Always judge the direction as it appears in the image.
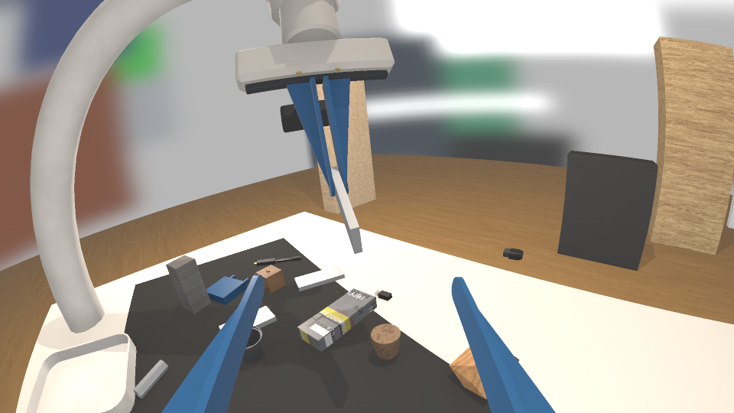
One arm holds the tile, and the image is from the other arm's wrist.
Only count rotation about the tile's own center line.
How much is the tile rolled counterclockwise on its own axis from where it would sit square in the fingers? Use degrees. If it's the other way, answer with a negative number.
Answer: 6.5
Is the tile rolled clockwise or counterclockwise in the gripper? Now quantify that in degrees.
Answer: Counterclockwise, 6.5 degrees
